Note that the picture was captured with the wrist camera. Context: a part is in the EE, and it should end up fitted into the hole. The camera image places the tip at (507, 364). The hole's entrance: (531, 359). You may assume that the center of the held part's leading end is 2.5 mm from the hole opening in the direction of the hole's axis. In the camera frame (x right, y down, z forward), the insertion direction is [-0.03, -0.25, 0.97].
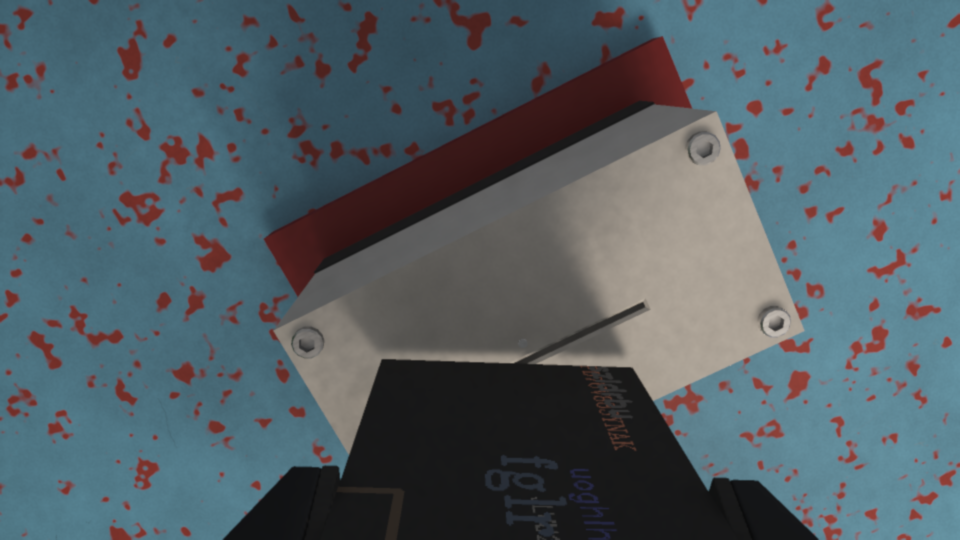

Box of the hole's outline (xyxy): [422, 304, 642, 413]
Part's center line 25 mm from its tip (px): (514, 413)
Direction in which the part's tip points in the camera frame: [-0.01, -0.23, 0.97]
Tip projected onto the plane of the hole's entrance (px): (506, 360)
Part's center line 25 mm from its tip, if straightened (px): (516, 416)
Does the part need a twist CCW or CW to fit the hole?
It needs a 29° twist CCW.
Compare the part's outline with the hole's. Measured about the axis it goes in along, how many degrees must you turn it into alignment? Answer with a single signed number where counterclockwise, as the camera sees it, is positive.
+29 degrees
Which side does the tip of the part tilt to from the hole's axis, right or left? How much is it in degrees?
1° right
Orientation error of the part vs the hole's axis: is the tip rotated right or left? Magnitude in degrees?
1° right
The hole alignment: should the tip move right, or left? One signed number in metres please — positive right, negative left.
0.0053
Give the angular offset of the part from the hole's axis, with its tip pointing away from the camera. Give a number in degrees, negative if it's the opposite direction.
1
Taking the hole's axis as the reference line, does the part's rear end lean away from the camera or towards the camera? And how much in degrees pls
1° towards
